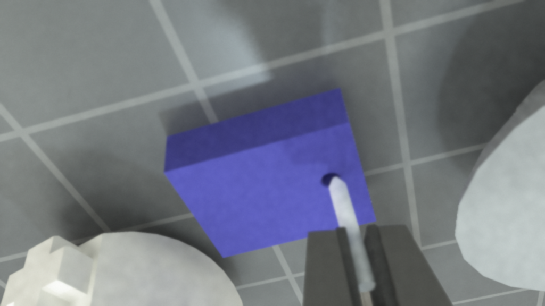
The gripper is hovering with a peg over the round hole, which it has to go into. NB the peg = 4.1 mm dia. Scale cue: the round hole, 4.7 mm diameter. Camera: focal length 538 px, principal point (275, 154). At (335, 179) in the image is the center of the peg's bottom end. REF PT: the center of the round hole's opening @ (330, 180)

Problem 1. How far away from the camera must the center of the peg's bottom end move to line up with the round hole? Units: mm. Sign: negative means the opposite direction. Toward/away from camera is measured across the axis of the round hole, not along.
0.3
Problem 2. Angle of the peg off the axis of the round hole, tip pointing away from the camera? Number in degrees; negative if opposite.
-1
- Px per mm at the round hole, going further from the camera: 2.7
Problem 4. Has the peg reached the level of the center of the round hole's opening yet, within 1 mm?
Yes
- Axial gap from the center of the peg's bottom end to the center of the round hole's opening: 0.2 mm
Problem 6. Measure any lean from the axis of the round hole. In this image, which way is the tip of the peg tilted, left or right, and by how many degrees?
Left, 3 degrees
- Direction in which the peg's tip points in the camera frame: [-0.14, -0.71, 0.69]
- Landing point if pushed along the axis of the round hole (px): (335, 178)
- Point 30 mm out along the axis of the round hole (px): (353, 291)
